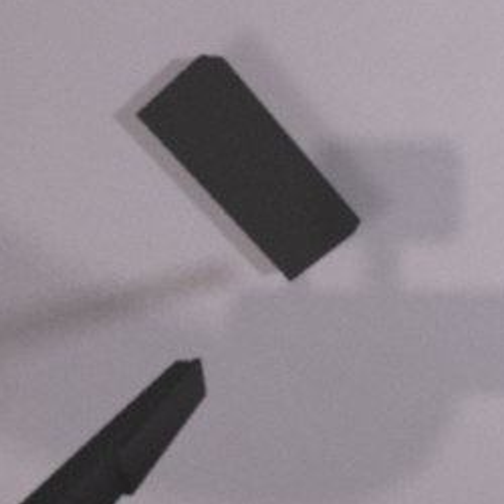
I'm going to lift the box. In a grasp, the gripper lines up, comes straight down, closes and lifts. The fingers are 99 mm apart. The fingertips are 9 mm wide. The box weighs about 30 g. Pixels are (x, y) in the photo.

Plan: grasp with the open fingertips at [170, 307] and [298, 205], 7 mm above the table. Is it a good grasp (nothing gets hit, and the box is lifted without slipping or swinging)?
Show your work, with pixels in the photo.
Way in: a finger hits the box at [285, 205].
Answer: No
